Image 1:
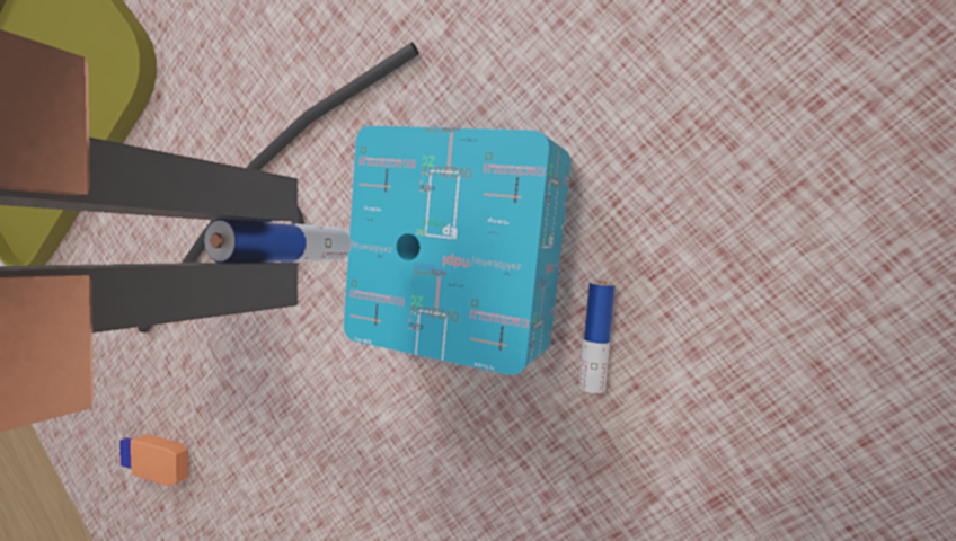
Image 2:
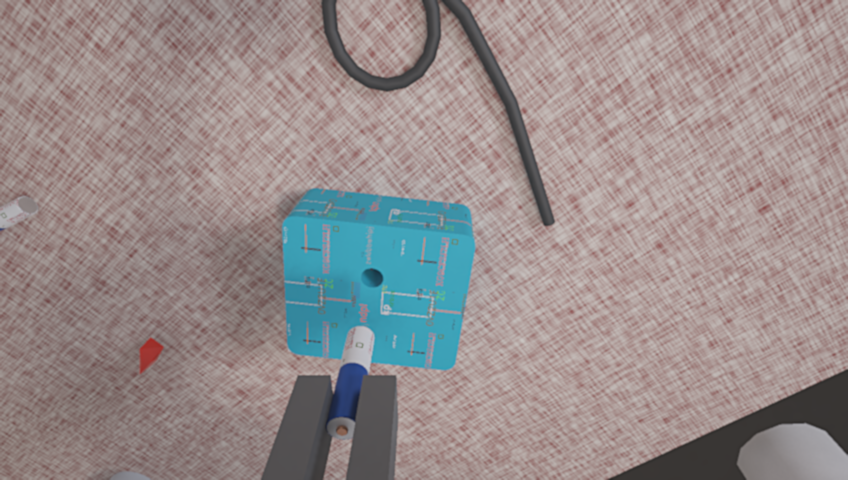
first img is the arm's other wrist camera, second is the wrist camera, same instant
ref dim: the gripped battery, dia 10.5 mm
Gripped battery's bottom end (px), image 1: [337, 244]
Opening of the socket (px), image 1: [408, 247]
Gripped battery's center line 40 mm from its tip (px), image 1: [233, 241]
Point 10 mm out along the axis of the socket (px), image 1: [394, 247]
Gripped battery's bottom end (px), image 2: [360, 336]
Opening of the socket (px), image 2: [372, 278]
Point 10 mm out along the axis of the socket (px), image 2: [369, 289]
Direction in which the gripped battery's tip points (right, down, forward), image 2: [0.00, -0.45, 0.89]
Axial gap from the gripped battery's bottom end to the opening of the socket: 43.9 mm
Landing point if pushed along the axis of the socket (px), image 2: [376, 278]
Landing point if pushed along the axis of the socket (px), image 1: [408, 242]

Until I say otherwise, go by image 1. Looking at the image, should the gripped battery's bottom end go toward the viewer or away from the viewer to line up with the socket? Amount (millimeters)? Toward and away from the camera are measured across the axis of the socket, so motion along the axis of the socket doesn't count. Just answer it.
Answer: Away, 0.1 mm

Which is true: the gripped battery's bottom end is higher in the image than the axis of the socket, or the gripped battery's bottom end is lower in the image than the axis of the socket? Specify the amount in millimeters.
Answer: Higher, 1.9 mm

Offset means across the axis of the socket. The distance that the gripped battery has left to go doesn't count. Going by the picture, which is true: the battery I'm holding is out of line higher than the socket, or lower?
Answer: higher
